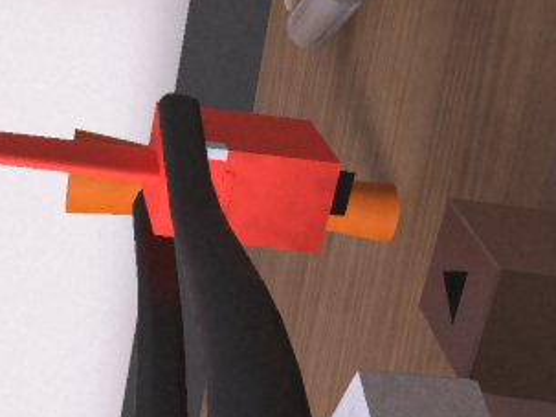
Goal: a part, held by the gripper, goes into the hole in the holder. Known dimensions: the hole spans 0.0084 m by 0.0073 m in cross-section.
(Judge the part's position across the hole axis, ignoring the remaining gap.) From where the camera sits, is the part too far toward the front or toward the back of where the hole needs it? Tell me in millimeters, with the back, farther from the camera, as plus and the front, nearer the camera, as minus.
+26.2 mm

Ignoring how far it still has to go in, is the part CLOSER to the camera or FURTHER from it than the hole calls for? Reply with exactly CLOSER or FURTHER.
FURTHER

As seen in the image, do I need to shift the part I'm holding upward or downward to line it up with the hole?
downward

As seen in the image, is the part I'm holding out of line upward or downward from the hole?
upward

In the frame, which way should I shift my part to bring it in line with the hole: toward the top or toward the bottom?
bottom

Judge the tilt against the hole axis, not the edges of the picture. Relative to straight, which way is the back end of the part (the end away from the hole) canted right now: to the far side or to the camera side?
Camera side

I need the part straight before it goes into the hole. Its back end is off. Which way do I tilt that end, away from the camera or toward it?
Away from the camera.
